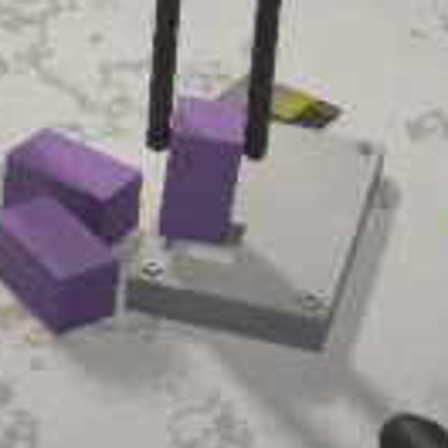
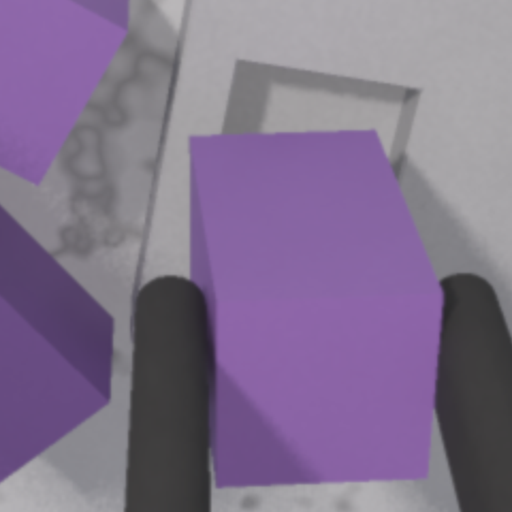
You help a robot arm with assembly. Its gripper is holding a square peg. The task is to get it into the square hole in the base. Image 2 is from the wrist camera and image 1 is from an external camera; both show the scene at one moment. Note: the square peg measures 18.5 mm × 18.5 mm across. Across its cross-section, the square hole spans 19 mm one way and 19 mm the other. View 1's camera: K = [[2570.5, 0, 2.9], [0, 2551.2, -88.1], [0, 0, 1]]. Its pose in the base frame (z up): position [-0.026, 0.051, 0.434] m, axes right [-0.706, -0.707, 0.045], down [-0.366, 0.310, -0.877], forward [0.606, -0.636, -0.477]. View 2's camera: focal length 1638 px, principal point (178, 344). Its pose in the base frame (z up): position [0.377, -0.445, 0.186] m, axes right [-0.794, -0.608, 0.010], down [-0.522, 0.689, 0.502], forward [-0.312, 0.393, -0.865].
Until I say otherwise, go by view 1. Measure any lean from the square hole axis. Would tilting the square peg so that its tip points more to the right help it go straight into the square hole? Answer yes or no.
yes

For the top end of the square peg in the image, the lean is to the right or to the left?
right

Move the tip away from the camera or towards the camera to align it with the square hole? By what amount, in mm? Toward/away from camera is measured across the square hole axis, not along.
away, 3 mm

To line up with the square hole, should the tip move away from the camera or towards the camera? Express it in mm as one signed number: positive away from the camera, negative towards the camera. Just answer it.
3

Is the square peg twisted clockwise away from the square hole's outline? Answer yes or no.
No

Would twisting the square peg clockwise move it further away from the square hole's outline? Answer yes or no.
No

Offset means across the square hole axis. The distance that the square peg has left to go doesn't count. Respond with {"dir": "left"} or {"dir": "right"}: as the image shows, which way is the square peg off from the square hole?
{"dir": "left"}

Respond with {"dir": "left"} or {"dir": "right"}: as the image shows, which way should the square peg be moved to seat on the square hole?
{"dir": "right"}

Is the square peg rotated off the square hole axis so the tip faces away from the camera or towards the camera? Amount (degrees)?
away, 1°
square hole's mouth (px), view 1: (205, 237)
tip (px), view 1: (193, 221)
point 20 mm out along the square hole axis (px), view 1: (211, 175)
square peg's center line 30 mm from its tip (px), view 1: (208, 129)
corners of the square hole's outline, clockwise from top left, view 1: (179, 210), (247, 225), (231, 264), (162, 249)
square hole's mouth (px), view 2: (311, 162)
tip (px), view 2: (280, 216)
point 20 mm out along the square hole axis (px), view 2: (328, 249)
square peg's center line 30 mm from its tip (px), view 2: (320, 372)
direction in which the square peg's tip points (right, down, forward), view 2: [-0.06, -0.51, 0.86]
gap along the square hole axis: 7 mm
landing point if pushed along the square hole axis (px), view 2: (276, 188)
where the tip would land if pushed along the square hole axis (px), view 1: (191, 242)

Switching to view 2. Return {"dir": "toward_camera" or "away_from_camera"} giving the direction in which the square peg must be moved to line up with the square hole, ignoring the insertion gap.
{"dir": "toward_camera"}

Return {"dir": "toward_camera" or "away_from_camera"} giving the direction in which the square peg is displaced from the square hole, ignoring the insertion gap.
{"dir": "away_from_camera"}

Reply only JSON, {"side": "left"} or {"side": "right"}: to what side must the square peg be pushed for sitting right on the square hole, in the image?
{"side": "right"}
